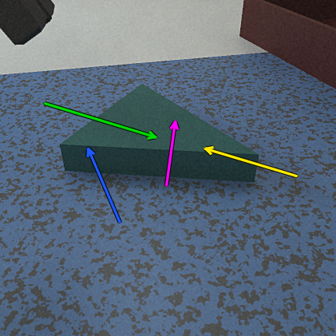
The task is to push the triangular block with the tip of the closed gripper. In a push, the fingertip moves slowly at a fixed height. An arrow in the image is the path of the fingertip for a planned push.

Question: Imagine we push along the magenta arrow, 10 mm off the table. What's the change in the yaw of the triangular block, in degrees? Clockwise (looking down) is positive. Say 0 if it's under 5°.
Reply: -25

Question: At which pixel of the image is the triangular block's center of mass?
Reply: [150, 136]

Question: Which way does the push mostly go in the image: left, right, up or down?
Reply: up

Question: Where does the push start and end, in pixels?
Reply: From [166, 185] to [175, 122]
